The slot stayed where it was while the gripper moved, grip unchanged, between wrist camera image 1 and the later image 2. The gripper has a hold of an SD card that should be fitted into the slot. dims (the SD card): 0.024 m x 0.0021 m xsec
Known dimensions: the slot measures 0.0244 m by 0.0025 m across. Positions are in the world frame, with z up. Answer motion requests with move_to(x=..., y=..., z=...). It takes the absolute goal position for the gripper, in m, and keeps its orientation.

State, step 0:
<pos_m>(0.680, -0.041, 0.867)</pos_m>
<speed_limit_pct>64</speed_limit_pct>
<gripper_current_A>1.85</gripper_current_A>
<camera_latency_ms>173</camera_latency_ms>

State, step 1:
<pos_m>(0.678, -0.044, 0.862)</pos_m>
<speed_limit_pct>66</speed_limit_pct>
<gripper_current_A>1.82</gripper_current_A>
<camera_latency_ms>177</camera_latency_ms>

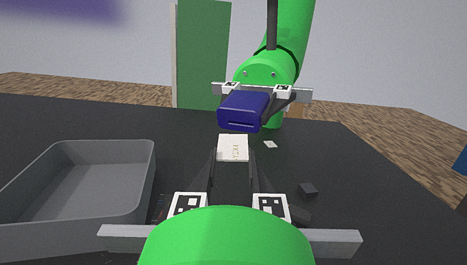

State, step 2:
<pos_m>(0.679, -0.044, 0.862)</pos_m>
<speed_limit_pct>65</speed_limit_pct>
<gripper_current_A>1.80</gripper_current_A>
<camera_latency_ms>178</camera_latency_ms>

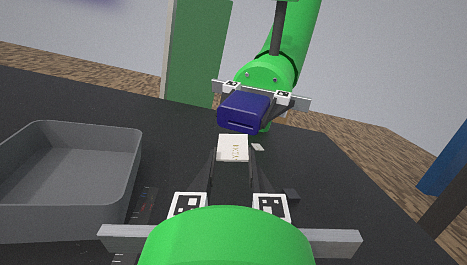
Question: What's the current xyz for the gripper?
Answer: (0.679, -0.044, 0.862)
